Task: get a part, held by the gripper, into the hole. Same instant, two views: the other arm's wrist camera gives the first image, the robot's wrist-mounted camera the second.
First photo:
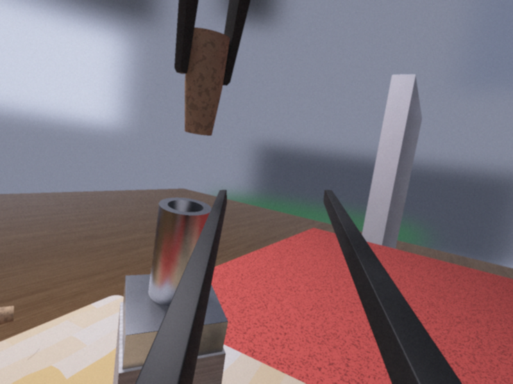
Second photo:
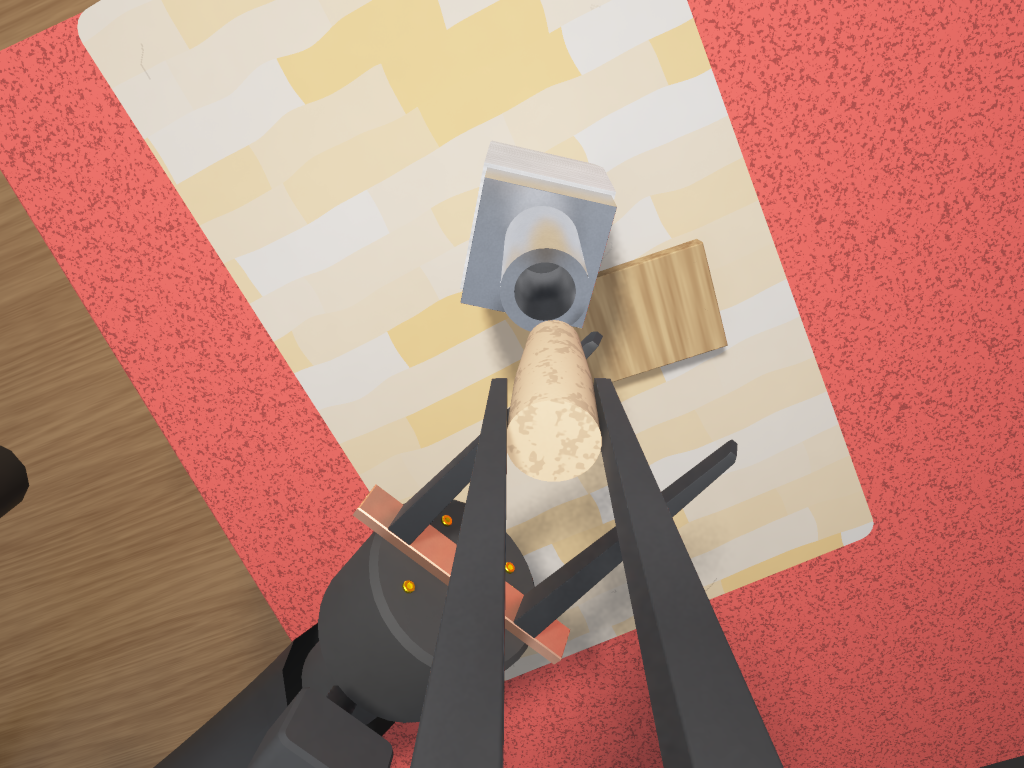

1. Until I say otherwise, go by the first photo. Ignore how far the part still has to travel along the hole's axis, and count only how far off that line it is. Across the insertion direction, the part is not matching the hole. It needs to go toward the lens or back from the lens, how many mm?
Toward the lens, 1 mm.

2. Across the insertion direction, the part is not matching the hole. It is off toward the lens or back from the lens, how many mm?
Back from the lens, 1 mm.

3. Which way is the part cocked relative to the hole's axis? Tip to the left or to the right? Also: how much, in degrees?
right, 1.7°

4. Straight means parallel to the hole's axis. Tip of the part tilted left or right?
Right

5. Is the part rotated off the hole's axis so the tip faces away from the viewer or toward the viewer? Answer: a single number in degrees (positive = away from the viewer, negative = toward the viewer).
1.2
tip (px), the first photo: (198, 133)
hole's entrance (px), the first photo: (185, 205)
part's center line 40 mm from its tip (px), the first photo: (208, 46)
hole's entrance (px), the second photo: (544, 292)
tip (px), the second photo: (553, 344)
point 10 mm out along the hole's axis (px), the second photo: (545, 304)
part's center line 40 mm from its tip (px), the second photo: (553, 428)
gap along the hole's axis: 39 mm
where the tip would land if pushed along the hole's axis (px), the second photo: (548, 291)
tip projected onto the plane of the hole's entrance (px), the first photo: (187, 205)
